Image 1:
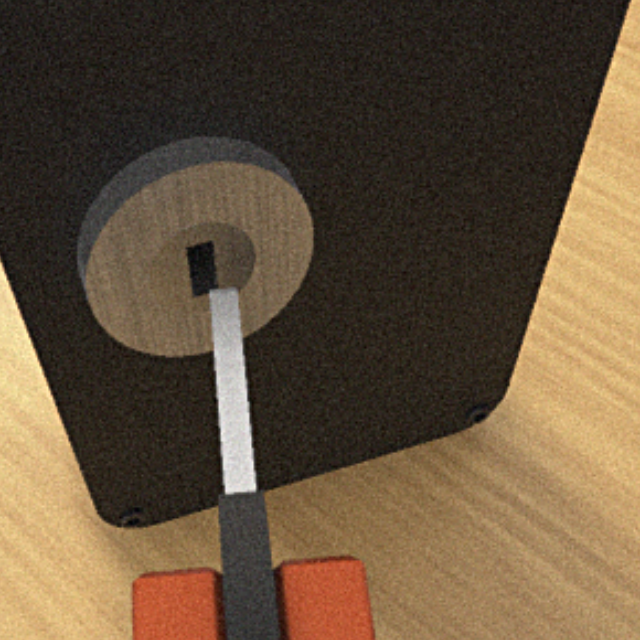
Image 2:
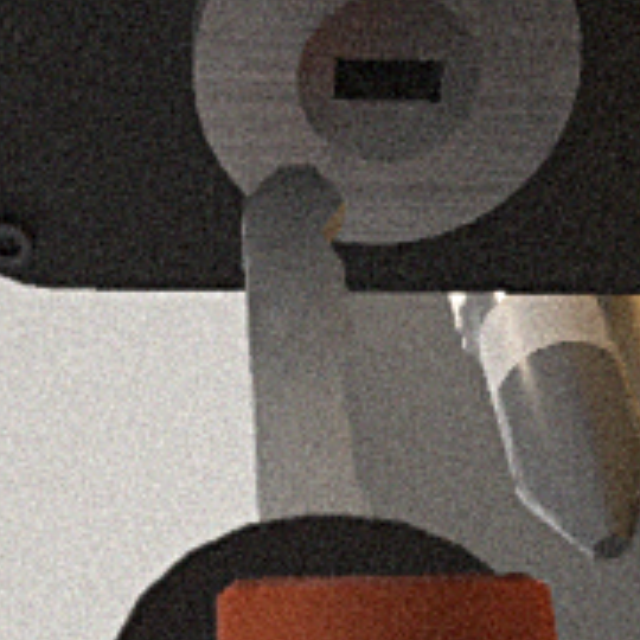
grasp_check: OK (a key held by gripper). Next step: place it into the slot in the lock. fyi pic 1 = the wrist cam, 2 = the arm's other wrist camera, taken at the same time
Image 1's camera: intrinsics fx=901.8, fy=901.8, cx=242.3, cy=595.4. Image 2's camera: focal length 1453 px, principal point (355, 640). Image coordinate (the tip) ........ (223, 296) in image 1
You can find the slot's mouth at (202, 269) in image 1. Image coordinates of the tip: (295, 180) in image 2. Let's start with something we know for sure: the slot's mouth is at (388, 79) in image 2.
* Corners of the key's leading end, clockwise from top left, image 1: (209, 290), (236, 287), (237, 302), (211, 305)
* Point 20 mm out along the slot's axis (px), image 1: (254, 394)
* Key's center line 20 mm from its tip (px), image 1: (237, 453)
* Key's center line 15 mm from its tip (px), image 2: (309, 363)
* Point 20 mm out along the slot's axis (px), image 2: (415, 245)
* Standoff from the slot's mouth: 12 mm
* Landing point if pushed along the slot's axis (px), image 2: (288, 84)
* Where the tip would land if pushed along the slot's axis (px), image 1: (191, 221)

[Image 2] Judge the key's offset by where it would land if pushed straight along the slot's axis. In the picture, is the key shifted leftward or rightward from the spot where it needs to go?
It's shifted leftward.

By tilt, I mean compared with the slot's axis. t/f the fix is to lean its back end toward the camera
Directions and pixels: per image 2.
true
